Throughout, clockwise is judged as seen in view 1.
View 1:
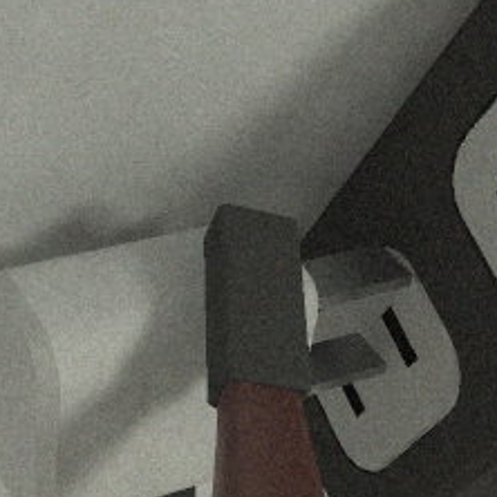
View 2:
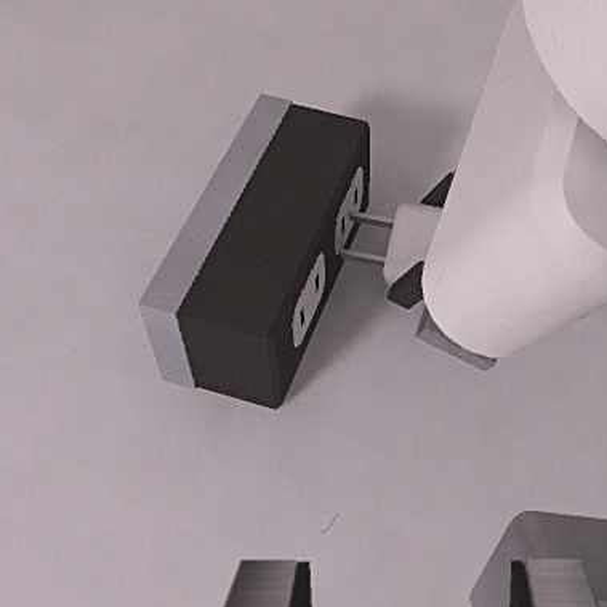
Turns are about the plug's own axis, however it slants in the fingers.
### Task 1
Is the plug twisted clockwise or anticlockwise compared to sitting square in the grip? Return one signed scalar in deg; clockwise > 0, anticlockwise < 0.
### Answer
-16
